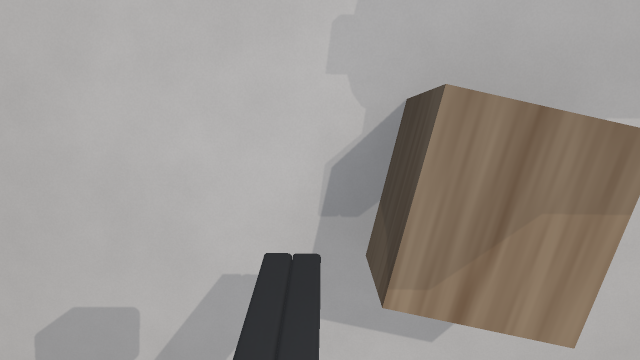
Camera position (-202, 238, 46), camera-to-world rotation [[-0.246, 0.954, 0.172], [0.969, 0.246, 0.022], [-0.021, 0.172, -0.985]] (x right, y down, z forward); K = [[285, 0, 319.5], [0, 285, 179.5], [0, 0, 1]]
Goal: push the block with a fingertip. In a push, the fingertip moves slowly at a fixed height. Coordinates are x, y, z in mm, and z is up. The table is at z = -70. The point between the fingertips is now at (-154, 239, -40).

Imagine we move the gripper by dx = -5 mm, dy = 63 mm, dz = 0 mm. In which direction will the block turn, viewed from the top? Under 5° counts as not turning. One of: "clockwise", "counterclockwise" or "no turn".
counterclockwise

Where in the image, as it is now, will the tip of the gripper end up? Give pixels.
(484, 307)

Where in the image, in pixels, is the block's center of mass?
(480, 208)

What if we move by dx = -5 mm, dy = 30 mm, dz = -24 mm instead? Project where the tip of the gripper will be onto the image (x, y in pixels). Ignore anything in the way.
(374, 253)
